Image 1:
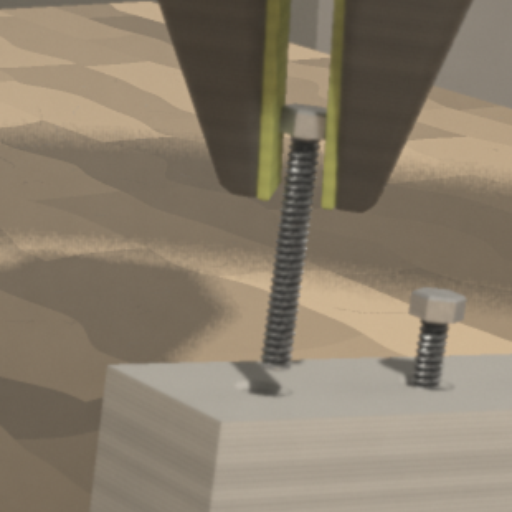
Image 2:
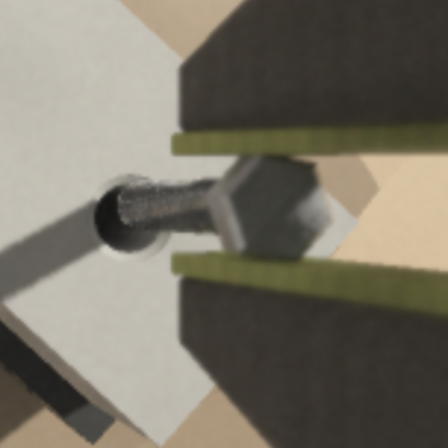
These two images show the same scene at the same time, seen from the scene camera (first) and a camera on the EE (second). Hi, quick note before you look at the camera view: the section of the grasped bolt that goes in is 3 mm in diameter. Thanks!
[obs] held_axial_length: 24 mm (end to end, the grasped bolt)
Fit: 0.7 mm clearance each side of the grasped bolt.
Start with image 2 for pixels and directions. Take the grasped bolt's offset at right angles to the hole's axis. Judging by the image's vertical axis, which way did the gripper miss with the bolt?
Up

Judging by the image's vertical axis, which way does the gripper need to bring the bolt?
Down
